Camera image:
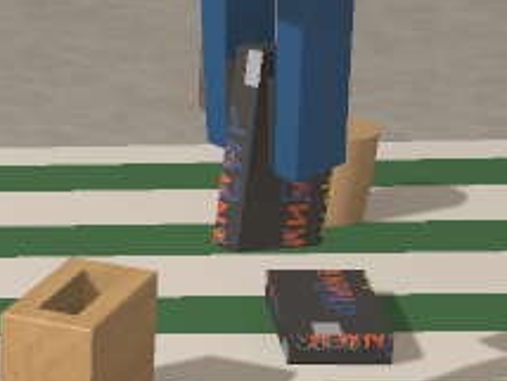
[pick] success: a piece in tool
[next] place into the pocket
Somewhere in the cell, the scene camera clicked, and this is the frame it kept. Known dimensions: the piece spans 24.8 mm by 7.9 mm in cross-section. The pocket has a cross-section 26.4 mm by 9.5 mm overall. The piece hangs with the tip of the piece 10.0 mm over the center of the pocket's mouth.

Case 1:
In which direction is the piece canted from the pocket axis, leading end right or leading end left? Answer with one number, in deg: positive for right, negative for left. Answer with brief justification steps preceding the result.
Leading end at (267, 246)
10 mm back along its center line: (273, 201)
If it were straight, that would be at (270, 203)
The difference has a component of 3.2 px right
At about 4.68 px/mm, that's 3.2 / 4.68 = 0.7 mm
Its top leans asin(0.7 / 10) = 4° that way, so its leading end points left
Final answer: -4
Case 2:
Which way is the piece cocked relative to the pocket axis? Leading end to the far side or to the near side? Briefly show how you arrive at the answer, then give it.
If it were straight, the piece would be seen about 69° from end-on
It's seen about 78° from end-on
Its top leans 78 - 69 = 9° to the far side, so its leading end points to the near side
Final answer: Near side
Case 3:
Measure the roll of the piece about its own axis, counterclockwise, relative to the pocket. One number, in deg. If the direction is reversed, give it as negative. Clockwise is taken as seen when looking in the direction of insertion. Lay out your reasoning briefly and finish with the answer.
Across its leading end, its midline runs from (227, 249) to (306, 243)
Matched to the pocket, that would run from (251, 254) to (283, 237)
So it's rolled about 30° clockwise
Final answer: -30
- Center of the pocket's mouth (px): (80, 291)
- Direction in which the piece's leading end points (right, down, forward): [-0.06, 0.96, 0.27]
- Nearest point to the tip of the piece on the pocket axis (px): (81, 250)
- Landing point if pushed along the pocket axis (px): (264, 287)
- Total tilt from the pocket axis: 10°
